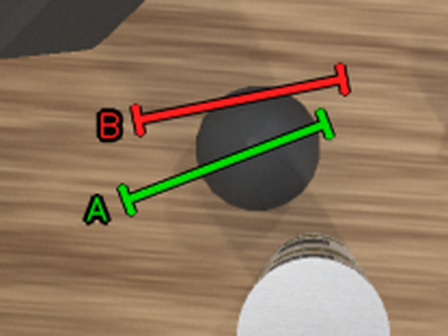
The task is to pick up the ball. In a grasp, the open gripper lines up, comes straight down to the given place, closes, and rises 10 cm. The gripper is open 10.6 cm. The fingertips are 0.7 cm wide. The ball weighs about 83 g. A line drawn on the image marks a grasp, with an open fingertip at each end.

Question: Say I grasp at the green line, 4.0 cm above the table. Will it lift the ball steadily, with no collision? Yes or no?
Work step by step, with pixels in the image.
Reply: Open fingertips: [126, 200] and [324, 124]
Way in: clear.
The fingers overlap it by 2.4 cm from their tips.
Width at the pads: 6.1 cm
Once gripped, the pads press on it about 10° from head-on.
Weight: about 83 g
Center of mass: [258, 147], 0.3 cm horizontally from the middle of where it's gripped
The pads can hold that.
Answer: Yes
